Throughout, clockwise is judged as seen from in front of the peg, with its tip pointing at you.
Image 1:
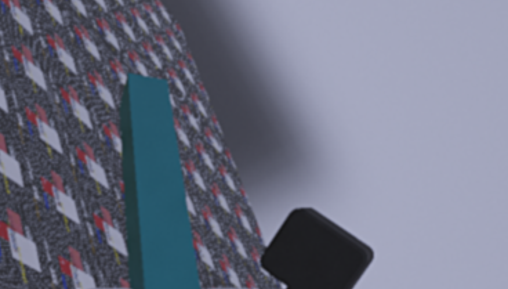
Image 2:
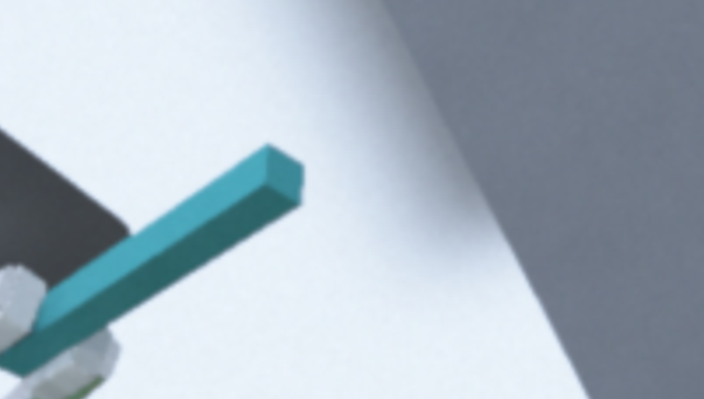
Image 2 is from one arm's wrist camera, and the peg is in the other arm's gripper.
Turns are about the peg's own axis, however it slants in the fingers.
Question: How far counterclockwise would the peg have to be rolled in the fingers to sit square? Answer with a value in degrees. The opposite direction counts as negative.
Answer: -12

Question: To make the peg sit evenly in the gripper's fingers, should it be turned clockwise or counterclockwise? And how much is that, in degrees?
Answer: 12° clockwise

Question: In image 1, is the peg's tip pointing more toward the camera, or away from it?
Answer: away
